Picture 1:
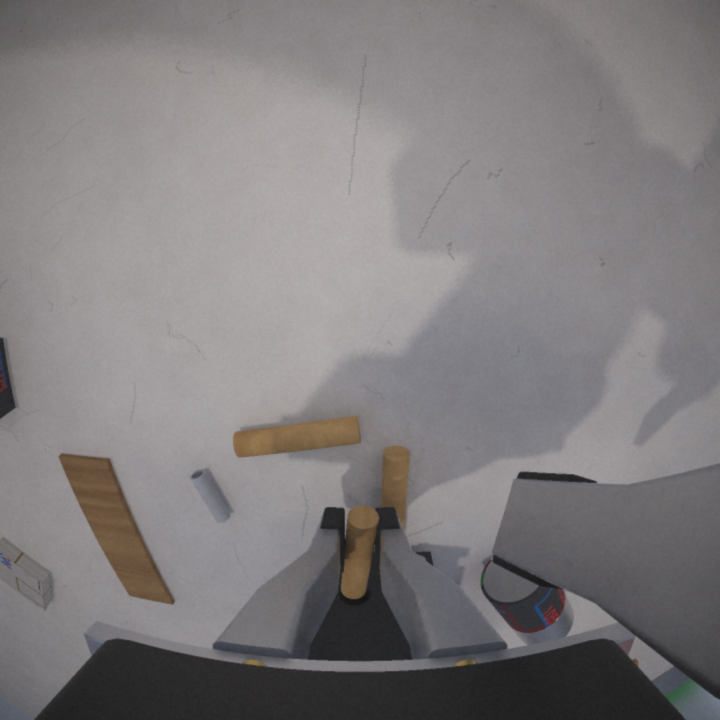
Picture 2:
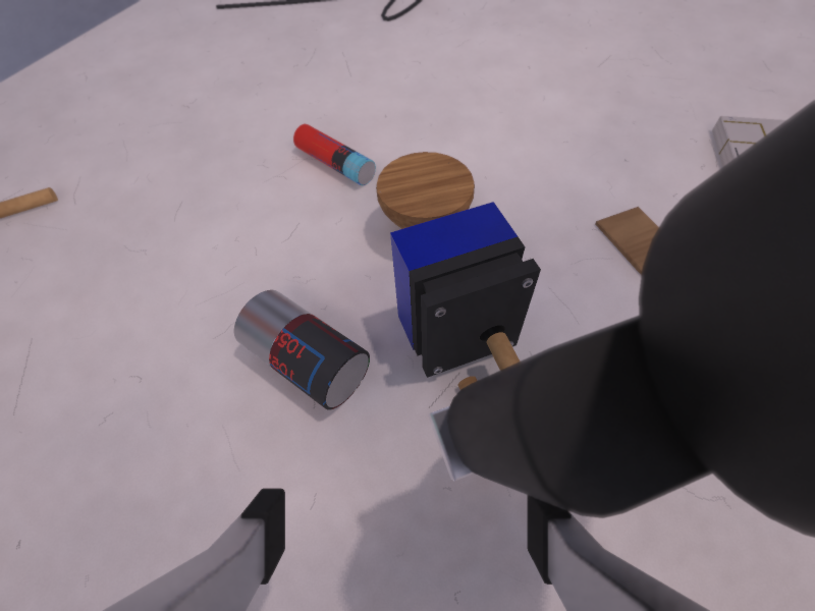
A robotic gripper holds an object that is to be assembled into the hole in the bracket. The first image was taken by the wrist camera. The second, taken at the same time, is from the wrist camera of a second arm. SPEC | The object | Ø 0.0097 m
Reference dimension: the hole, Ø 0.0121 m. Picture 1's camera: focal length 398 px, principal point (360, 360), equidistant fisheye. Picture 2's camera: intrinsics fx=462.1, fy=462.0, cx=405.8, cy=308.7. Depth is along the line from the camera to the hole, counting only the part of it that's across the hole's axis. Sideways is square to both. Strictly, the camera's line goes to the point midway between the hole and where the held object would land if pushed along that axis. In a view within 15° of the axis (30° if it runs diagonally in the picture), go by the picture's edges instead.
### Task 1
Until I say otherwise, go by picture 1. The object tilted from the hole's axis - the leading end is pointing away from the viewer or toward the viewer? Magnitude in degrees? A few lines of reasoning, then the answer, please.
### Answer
Leading end at (353, 588)
30 mm back along its center line: (359, 544)
If it were straight, that would be at (352, 537)
The difference has a component of 6.9 px toward the viewer
At about 2.09 px/mm, that's 6.9 / 2.09 = 3.3 mm
Its rear end leans asin(3.3 / 30) = 6° that way, so its leading end points away from the viewer
So: Away, 6°

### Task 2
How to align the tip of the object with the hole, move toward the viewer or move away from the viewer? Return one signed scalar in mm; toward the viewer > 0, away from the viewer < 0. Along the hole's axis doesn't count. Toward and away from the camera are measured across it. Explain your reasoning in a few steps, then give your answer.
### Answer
Picture 1: leading end at (353, 588), hole at (354, 592)
Picture 2: leading end at (496, 339), hole at (491, 334)
Let g be the gap along the axis, d the offset away from picture 1's camera, and s the offset to the right in picture 1
s ≈ -0.5 mm
In picture 1 it looks 1.7 mm out along the axis: 0.59 g + 0.81 d = 1.7
In picture 2 it looks 3.1 mm out along the axis: 0.91 g + 0.4 d - 0.14 s = 3.1
Solving: g = 3.5 mm, d = -0.5 mm
So: -0.5

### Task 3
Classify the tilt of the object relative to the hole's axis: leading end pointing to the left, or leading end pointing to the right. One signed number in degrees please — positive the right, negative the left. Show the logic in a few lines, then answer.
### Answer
Leading end at (353, 588)
30 mm back along its center line: (359, 544)
If it were straight, that would be at (352, 537)
The difference has a component of 6.8 px to the right
At about 2.98 px/mm, that's 6.8 / 2.98 = 2.3 mm
Its rear end leans asin(2.3 / 30) = 4° that way, so its leading end points to the left
So: -4
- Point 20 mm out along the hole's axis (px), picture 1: (354, 561)
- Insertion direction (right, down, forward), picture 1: [0.00, 0.94, 0.35]
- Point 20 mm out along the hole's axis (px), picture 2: (511, 369)
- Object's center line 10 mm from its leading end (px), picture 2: (505, 356)
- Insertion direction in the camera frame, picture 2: [-0.35, -0.77, 0.54]
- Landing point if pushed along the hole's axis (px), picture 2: (492, 333)
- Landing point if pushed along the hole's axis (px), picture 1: (353, 593)

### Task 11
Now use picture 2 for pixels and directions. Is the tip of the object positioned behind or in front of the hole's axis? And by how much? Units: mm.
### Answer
In front, 0.4 mm
